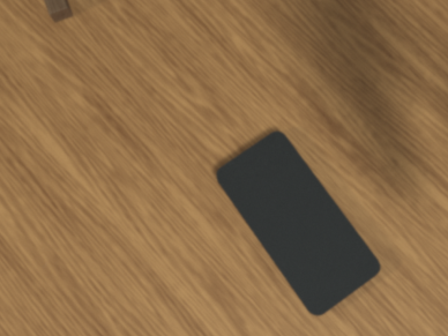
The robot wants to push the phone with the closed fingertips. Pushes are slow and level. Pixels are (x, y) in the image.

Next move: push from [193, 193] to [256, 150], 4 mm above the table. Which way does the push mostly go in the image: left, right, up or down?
right

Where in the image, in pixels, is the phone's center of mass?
[296, 220]

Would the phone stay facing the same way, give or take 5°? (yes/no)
no
